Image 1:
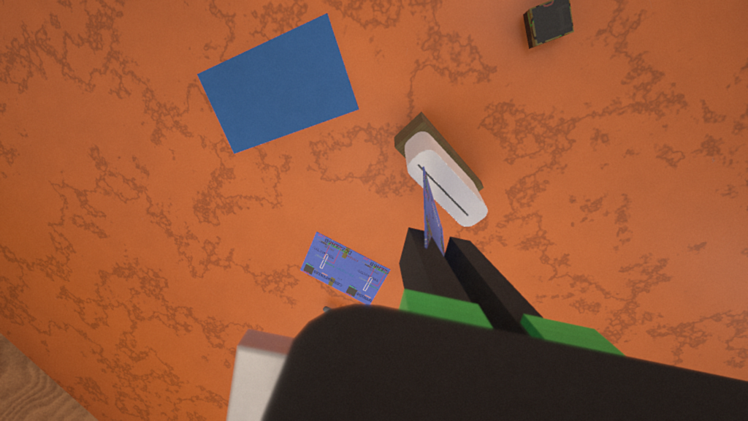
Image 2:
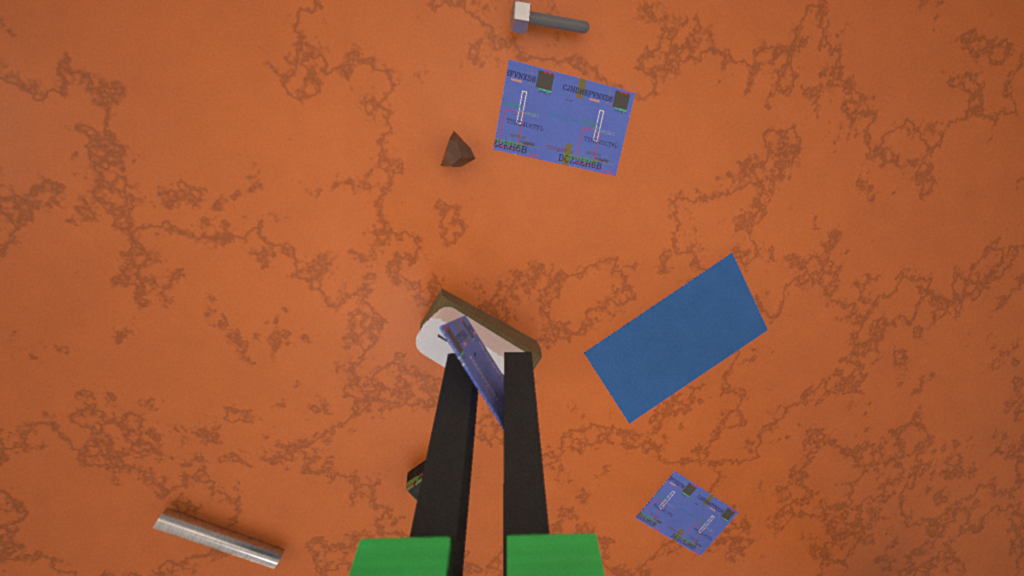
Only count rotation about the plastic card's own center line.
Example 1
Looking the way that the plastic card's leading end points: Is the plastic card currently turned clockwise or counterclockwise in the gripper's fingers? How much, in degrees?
Counterclockwise, 31 deg
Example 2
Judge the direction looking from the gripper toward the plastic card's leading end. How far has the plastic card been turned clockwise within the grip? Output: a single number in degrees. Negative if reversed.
-31
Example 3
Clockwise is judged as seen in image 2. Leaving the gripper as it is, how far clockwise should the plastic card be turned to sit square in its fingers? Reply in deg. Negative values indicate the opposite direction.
31
